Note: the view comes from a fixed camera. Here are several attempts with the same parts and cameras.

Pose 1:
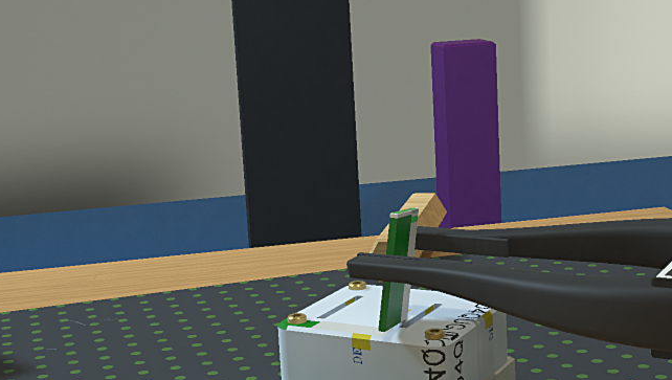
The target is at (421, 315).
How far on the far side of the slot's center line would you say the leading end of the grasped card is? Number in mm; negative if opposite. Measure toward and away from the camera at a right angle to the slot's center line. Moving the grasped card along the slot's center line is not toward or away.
-14.4
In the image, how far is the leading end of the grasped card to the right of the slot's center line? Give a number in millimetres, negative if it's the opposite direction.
-8.1
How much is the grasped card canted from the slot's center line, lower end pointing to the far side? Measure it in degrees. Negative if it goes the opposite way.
-7
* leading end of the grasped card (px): (393, 324)
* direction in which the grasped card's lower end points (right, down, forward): [-0.10, 0.99, 0.07]
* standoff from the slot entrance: 2.0 mm

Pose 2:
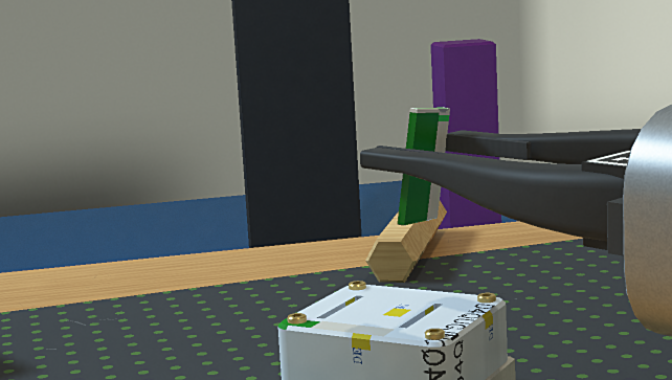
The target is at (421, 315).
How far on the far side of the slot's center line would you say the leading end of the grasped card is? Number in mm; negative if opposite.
-5.5
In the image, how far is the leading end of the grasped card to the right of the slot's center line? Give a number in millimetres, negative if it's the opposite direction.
0.1
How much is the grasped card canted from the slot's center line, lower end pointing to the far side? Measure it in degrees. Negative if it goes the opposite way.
-4
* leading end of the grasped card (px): (417, 221)
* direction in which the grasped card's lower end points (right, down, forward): [-0.11, 0.99, 0.11]
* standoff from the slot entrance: 29.0 mm

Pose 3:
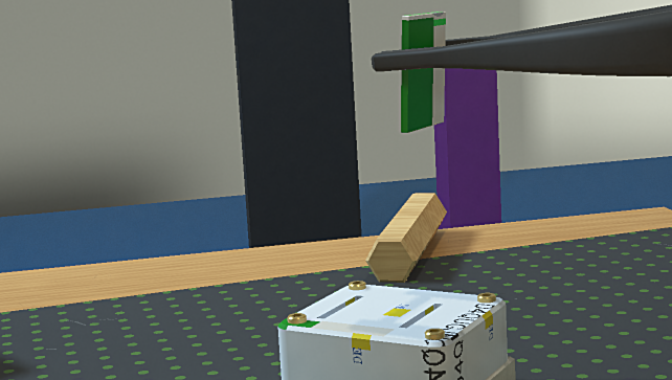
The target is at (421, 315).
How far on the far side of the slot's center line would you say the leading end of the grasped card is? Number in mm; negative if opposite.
3.0
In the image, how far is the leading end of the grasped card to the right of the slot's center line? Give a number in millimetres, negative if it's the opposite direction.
2.8
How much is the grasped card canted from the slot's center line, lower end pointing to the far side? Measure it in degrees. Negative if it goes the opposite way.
0
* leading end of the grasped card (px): (422, 127)
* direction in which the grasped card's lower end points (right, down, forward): [0.00, 0.98, 0.19]
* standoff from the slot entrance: 54.3 mm
